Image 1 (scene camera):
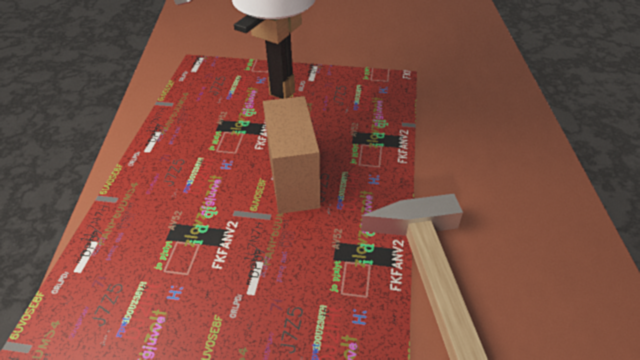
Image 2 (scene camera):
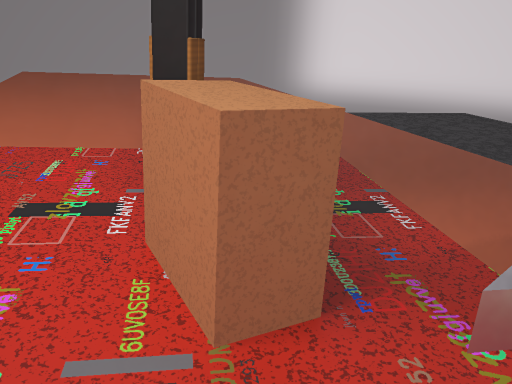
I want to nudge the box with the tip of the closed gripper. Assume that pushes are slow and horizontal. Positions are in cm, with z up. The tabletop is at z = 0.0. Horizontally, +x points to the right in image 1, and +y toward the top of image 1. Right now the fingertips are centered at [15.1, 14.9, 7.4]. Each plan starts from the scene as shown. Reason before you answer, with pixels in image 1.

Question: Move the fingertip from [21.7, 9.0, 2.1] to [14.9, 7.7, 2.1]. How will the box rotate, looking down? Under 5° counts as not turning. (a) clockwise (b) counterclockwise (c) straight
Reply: Center of mass: [291, 154]
Path: [345, 167] to [279, 176]
Looking along the push, its line passes 1.2 cm left of the center of mass.
Pushing on the left turns it clockwise.
Answer: a

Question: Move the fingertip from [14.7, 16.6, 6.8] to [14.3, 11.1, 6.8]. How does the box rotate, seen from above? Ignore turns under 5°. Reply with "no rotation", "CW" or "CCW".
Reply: Center of mass: [291, 154]
Path: [279, 88] to [272, 120]
Looking along the push, its line passes 2.0 cm right of the center of mass.
Pushing on the right turns it counterclockwise.
Answer: CCW
